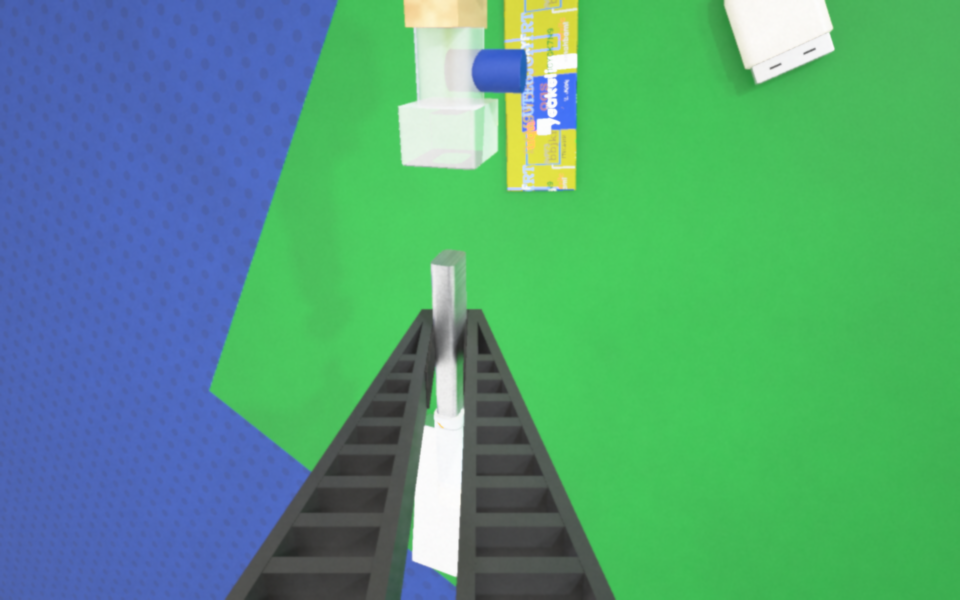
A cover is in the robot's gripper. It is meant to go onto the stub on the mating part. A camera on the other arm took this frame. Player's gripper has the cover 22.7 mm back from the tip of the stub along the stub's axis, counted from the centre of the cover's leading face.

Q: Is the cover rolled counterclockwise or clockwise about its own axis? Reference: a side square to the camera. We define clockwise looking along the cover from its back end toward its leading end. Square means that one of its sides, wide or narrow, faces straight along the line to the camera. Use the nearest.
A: Clockwise

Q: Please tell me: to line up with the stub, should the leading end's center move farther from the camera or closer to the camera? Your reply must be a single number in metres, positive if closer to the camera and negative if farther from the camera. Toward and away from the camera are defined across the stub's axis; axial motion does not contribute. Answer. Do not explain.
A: 0.004

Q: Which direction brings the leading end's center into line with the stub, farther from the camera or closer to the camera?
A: Closer
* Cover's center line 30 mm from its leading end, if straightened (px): [448, 7]
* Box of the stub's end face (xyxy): [428, 248, 467, 267]
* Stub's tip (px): [448, 257]
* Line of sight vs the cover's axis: 78°

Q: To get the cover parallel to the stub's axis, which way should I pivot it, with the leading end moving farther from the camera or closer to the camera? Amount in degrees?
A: 0°

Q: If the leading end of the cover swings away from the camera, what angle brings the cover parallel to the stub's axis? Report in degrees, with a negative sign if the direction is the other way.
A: 0
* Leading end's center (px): [452, 158]
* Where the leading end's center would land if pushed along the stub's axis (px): [454, 251]
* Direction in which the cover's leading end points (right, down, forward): [0.00, 0.89, 0.45]
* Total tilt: 0°
